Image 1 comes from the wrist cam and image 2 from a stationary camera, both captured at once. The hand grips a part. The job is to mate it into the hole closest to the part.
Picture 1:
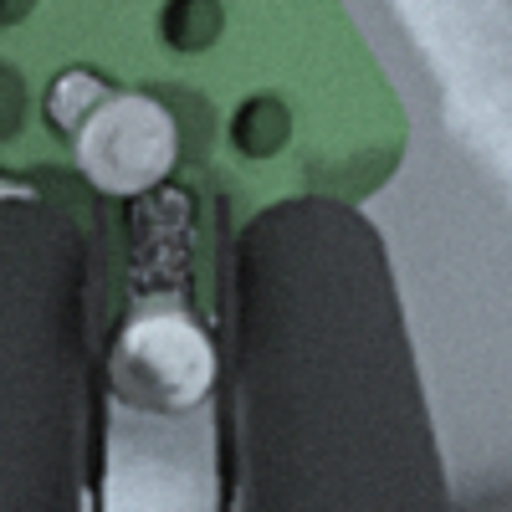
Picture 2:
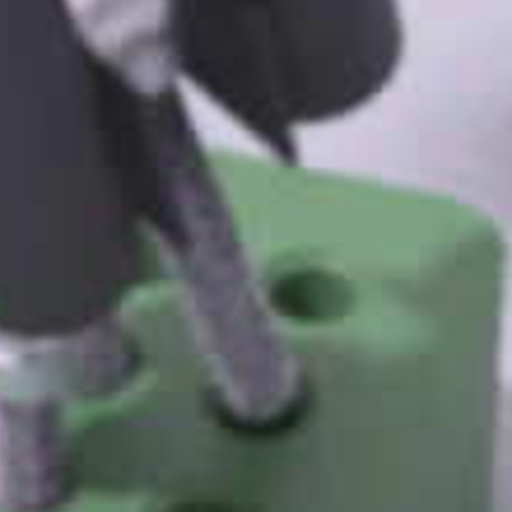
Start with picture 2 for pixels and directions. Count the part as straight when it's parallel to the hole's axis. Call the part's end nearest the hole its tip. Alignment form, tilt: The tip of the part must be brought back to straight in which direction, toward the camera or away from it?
The tip must be brought back 10° toward the camera.

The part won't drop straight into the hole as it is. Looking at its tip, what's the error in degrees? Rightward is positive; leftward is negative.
+14°

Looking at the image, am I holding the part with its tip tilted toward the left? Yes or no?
No

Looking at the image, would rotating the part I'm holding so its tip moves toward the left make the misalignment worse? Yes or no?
No
